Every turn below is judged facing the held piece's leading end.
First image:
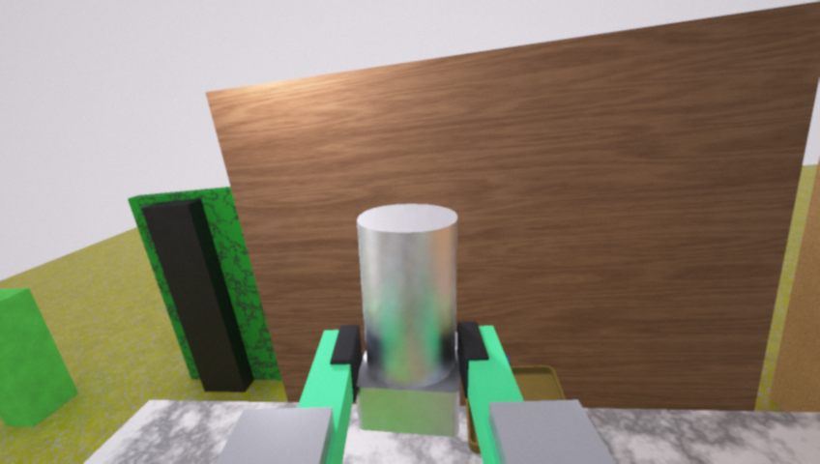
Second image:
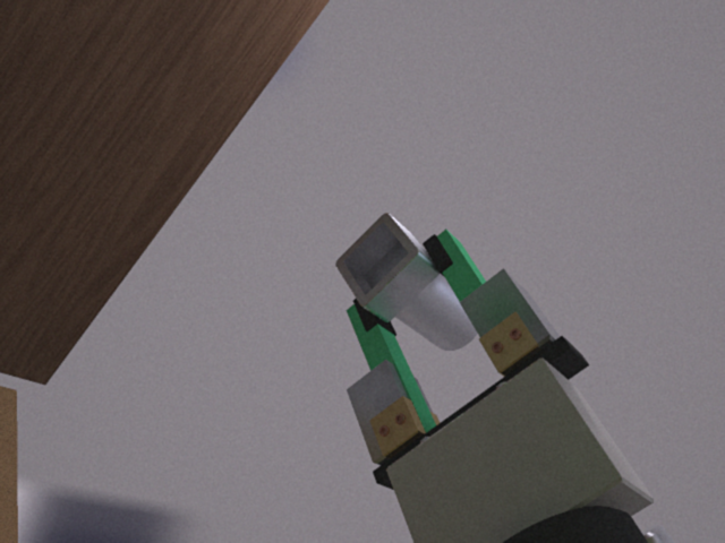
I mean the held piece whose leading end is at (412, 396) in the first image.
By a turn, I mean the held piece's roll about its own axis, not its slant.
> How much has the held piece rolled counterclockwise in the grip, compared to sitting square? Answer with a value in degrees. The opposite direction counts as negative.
7
